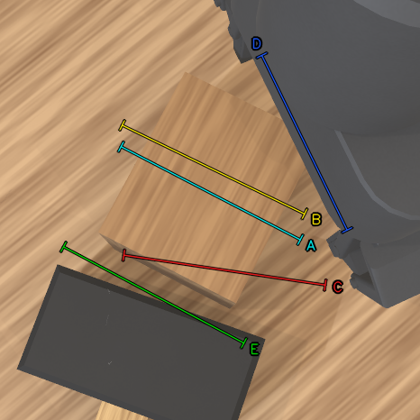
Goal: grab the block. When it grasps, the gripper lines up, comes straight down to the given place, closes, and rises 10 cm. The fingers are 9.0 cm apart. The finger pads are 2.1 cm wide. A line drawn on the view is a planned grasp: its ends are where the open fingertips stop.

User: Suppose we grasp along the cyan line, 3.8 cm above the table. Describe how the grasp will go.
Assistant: It's held firmly, and lifts cleanly.
